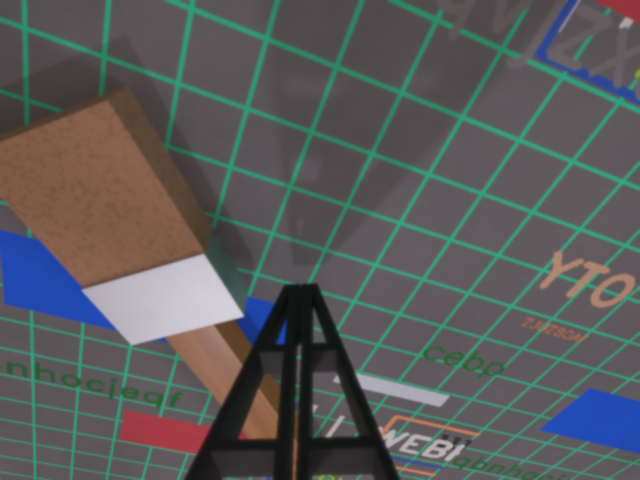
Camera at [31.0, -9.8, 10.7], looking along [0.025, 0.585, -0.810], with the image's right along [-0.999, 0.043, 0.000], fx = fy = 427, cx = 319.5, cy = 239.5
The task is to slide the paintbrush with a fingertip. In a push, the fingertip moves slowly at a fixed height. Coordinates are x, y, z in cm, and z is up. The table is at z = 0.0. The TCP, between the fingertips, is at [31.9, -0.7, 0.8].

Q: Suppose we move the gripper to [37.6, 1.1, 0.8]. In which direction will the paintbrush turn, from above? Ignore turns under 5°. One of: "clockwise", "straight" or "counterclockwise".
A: counterclockwise

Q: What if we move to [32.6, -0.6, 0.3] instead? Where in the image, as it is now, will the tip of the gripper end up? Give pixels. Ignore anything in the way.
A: [281, 283]

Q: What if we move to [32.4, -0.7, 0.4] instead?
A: [286, 282]
